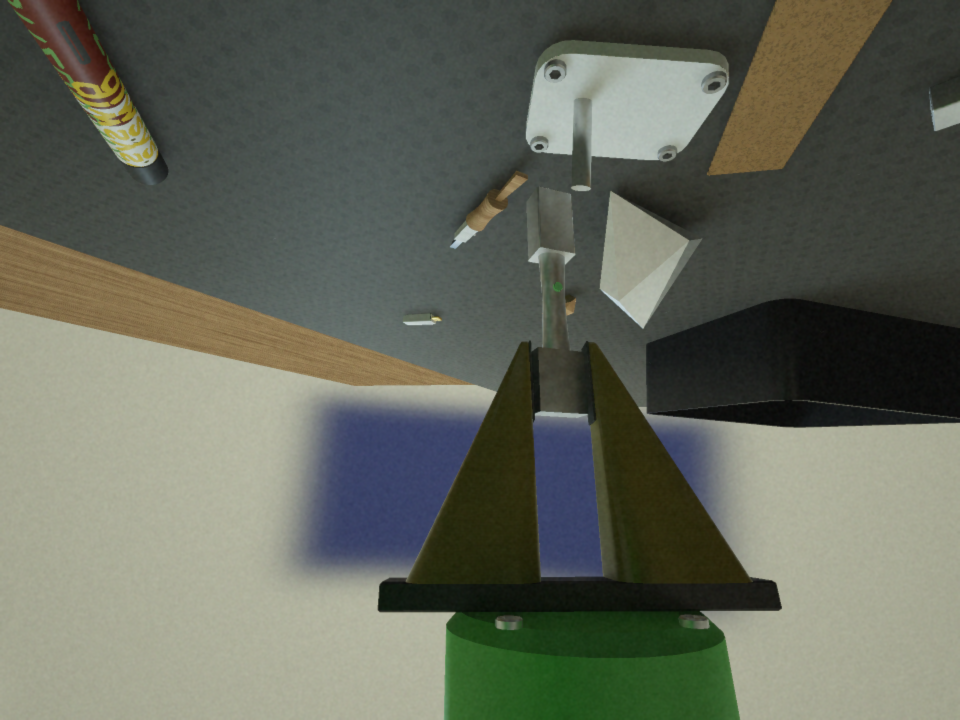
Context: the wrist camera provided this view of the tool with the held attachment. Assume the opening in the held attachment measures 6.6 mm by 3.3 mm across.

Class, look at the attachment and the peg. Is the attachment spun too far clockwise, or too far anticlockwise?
clockwise
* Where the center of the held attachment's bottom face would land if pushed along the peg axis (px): x=548, y=193
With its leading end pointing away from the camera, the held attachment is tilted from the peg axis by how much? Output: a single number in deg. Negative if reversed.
4
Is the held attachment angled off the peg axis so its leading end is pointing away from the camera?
Yes
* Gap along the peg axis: 1 mm
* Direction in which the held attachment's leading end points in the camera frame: [0.00, -0.96, 0.29]
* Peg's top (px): x=580, y=188
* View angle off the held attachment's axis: 53 degrees
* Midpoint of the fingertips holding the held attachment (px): x=556, y=344
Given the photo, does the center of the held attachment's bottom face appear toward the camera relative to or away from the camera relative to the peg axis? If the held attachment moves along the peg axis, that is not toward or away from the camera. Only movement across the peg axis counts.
Away
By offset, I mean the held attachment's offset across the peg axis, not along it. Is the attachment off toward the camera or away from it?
away
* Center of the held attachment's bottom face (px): x=548, y=197
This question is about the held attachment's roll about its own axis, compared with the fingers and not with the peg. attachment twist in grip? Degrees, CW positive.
+17°
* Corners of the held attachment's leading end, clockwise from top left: x=537, y=185, x=571, y=193, x=558, y=209, x=525, y=202
